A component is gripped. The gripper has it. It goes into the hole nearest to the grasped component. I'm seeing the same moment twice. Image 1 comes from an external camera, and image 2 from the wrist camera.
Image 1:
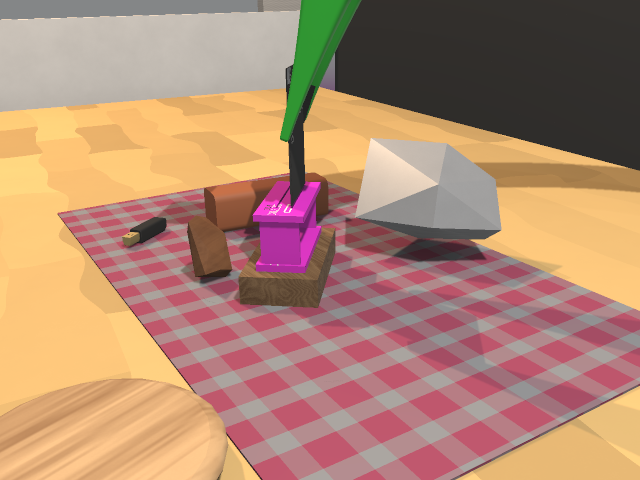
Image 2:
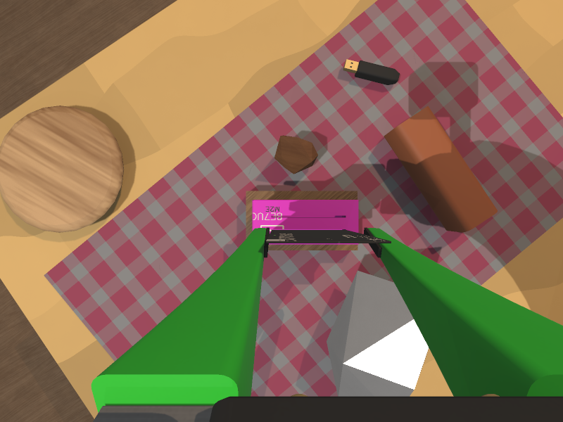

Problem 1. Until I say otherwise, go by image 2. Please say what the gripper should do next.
It's lined up and straight, so push it straight in.
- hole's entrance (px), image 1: (298, 196)
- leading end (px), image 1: (298, 194)
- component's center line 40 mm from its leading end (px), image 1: (296, 135)
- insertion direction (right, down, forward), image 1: [0.02, 0.93, 0.37]
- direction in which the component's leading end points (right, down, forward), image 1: [0.02, 0.93, 0.36]
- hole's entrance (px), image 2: (308, 230)
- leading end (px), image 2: (308, 230)
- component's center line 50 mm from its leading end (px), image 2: (317, 235)
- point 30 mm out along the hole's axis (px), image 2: (313, 233)
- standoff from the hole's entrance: 1.4 mm
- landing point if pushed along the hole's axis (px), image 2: (308, 230)
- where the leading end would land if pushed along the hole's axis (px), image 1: (298, 196)
